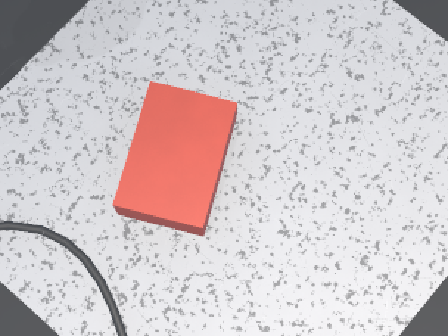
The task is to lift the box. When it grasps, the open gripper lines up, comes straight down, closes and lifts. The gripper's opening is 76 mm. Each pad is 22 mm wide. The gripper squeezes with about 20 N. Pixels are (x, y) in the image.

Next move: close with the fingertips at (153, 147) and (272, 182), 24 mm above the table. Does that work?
No
